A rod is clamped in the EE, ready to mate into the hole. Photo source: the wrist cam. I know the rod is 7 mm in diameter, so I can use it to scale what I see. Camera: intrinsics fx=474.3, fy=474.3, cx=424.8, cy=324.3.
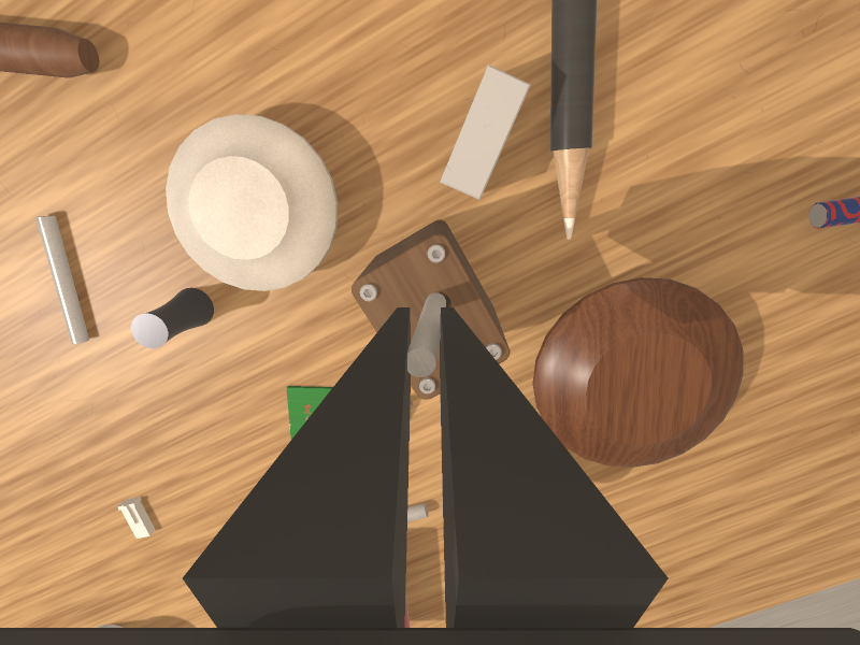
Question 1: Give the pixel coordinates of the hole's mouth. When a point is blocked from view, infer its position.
(439, 303)
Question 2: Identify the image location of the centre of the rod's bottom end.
(435, 302)
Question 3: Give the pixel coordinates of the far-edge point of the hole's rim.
(438, 315)
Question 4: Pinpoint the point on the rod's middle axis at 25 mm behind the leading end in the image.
(430, 323)
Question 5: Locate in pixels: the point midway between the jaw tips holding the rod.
(425, 332)
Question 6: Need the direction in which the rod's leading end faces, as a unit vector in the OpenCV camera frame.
[0.08, -0.28, 0.96]
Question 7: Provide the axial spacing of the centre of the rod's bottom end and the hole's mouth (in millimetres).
0.3 mm
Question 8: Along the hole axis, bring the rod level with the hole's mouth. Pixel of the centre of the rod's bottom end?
(435, 302)
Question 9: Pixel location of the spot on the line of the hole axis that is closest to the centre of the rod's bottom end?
(439, 304)
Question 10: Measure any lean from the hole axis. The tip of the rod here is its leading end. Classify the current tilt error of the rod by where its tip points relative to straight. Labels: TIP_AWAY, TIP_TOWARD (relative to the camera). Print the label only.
TIP_AWAY
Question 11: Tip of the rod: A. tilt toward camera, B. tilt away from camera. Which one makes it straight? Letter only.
A
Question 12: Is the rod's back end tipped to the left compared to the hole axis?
Yes
